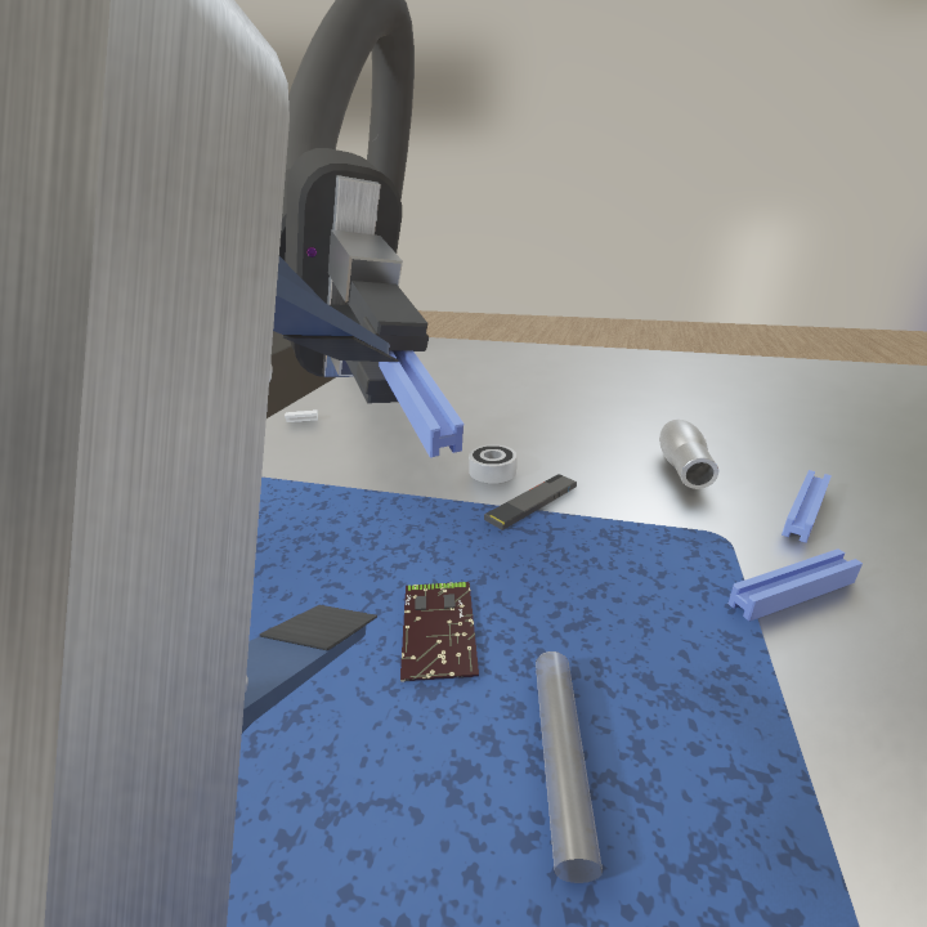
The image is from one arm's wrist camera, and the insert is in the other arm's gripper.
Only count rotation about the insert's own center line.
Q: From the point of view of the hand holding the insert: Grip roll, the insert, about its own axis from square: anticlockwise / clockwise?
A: clockwise

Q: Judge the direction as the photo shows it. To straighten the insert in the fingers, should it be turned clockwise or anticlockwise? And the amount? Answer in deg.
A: clockwise, 10 degrees

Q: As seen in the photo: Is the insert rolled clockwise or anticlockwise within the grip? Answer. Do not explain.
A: anticlockwise
